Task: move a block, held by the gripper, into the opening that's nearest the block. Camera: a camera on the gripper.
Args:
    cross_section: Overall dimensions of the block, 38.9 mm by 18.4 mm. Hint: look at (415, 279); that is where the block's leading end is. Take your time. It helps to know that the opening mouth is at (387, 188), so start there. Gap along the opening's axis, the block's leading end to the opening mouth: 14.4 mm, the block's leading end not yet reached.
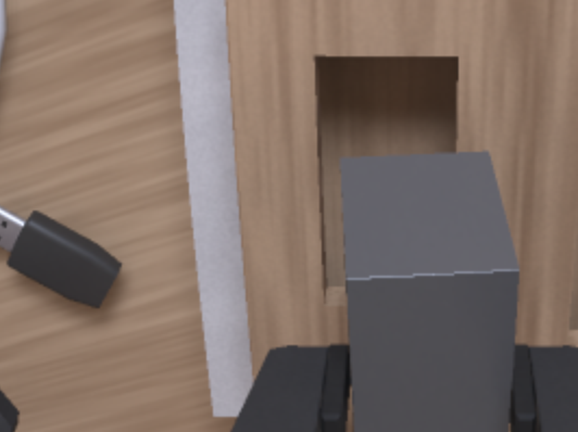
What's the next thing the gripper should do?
Tilt the block's rear end 6° left and 6° to the near side, pivoting on its leading end. Move the block 4.4 mm left and 5.8 mm to the near side. Then slide it straight in.
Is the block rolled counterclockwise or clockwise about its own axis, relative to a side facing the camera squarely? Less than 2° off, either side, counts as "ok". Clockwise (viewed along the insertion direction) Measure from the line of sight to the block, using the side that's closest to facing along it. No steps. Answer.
Clockwise
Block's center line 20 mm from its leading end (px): (429, 382)
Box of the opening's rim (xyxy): [314, 55, 458, 307]
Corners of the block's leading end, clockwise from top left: (339, 157), (488, 150), (479, 382), (350, 389)
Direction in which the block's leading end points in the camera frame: [-0.09, -0.48, 0.87]
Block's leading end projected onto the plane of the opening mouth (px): (416, 225)
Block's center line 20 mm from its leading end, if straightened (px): (413, 368)
